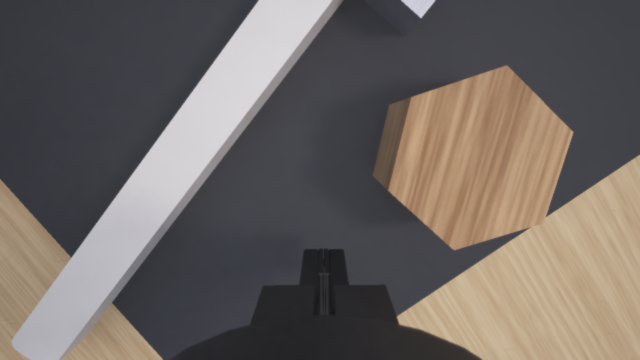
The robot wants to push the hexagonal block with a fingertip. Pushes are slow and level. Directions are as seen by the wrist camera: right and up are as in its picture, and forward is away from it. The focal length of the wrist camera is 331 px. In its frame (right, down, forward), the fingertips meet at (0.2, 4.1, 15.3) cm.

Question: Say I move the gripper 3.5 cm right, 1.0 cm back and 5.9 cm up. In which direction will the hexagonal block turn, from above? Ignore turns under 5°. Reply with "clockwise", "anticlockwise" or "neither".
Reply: clockwise

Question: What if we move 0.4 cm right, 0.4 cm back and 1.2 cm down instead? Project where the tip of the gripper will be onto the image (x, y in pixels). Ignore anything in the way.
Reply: (332, 297)

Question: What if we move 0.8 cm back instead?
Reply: (324, 273)

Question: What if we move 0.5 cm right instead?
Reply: (335, 268)

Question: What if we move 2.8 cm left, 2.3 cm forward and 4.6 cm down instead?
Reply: (270, 344)

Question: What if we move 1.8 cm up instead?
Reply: (324, 228)

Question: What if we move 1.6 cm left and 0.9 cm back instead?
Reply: (287, 274)
